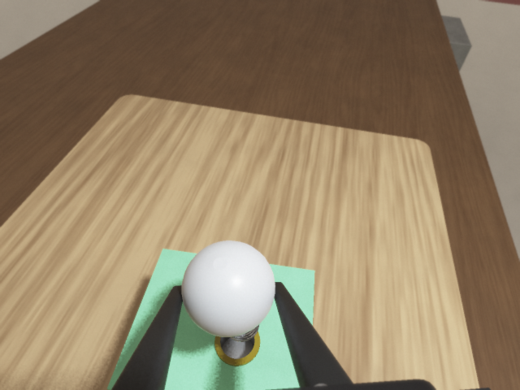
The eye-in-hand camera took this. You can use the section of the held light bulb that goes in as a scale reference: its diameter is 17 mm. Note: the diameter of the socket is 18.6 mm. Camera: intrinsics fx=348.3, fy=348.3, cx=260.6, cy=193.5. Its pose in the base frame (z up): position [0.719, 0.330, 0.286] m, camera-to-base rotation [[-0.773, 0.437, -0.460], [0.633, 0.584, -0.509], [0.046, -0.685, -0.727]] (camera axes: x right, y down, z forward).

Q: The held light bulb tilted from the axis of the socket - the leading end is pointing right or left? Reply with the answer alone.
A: right

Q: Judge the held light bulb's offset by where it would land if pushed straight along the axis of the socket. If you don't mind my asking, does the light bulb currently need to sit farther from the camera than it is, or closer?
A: farther

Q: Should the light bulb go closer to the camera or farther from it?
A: Farther

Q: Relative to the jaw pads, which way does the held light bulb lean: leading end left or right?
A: right

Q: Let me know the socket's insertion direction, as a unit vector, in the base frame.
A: [0.00, 0.00, -1.00]

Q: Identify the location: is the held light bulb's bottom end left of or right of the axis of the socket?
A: right

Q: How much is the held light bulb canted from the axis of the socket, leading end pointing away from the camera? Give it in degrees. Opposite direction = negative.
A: +1

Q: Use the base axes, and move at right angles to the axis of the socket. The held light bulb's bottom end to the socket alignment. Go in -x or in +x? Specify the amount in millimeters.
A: +x, 1 mm

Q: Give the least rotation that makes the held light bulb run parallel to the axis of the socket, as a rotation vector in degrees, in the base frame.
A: [-5, -7, 0]

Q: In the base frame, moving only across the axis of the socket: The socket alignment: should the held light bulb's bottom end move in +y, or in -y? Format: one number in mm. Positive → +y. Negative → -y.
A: -3
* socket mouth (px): (237, 340)
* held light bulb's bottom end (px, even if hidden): (242, 324)
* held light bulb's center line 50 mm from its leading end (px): (223, 273)
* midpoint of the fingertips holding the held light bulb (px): (228, 287)
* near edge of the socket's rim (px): (237, 358)
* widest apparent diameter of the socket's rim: 35 px
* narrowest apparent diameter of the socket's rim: 34 px
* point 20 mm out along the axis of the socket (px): (237, 325)
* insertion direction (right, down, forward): [-0.05, 0.68, 0.73]
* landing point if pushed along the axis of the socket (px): (242, 344)
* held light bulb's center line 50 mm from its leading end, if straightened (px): (243, 270)
